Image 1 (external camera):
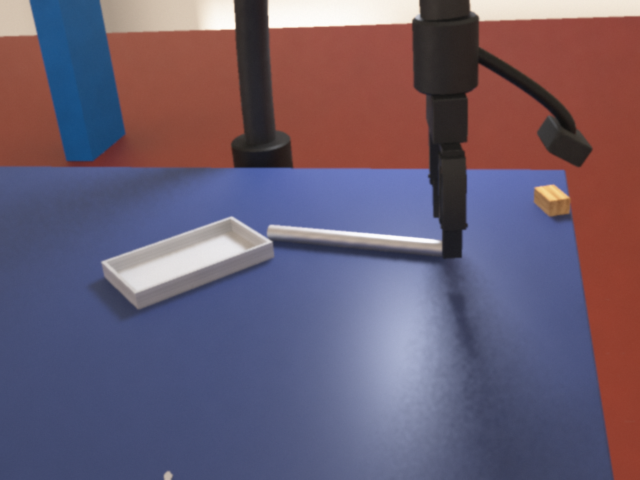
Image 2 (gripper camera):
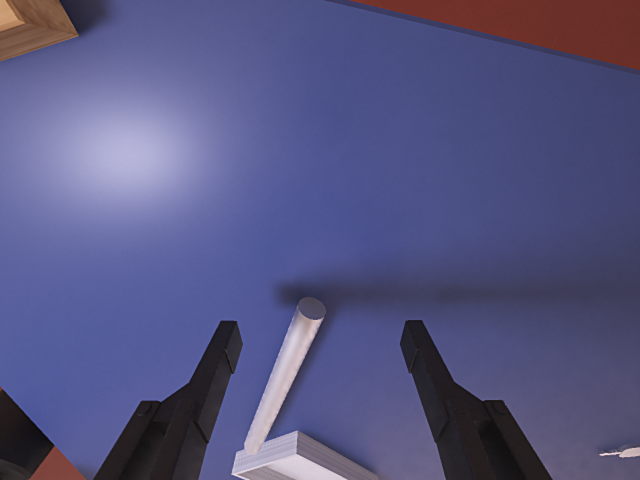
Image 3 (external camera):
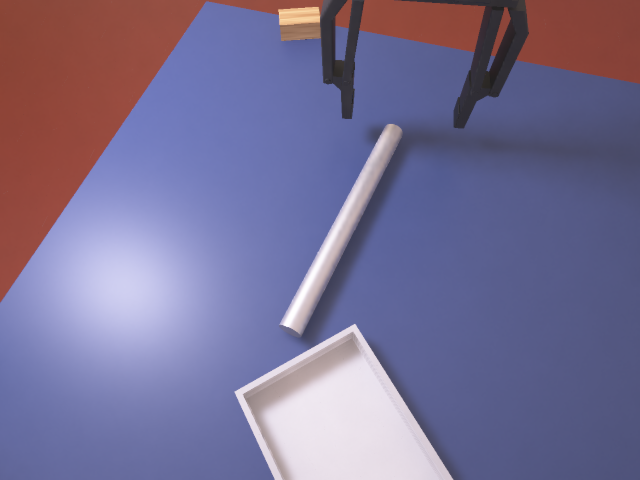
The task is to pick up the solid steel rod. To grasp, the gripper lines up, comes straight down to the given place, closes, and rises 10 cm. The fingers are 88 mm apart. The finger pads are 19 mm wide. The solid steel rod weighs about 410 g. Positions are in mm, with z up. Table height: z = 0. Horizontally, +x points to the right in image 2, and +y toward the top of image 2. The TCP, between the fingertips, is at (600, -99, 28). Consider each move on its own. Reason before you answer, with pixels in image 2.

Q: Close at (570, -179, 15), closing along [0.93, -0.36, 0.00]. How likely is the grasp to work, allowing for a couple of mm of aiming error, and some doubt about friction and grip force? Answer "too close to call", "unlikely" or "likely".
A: Open fingertips: (222, 375) and (334, 398)
Their height above the table: 15 mm
Way in: clear.
The fingers overlap it by 3 mm from their tips.
They meet a corner or a slope.
That's too steep for friction to hold.
Answer: unlikely

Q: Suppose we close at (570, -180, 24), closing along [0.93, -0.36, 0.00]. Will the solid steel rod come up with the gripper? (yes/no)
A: Open fingertips: (217, 388) and (334, 411)
Their height above the table: 24 mm
Way in: clear.
Between the pads: nothing. They close 6 mm short of it.
Answer: no

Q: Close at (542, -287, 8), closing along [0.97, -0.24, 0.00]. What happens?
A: Open fingertips: (218, 433) and (305, 442)
Their height above the table: 8 mm
Way in: a finger hits the tray at (303, 459).
Answer: A finger hits the tray on the way in.

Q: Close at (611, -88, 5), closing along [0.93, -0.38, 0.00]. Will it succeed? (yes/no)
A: Open fingertips: (267, 265) and (401, 307)
Their height above the table: 5 mm
Way in: clear.
Between the pads: nothing. They close 8 mm to the side of it.
Answer: no

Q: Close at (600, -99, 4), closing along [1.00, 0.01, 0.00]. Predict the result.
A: Open fingertips: (251, 300) and (391, 300)
Their height above the table: 4 mm
Way in: clear.
The fingers overlap it by 14 mm from their tips.
Width at the pads: 19 mm
Once gripped, the pads press on it about 10° from head-on.
Weight: about 410 g
Center of mass: (275, 393), 101 mm horizontally from the middle of where it's gripped
That's more twist than the pads can resist.
Answer: It swings in the fingers, since they grip too far from its center of mass.
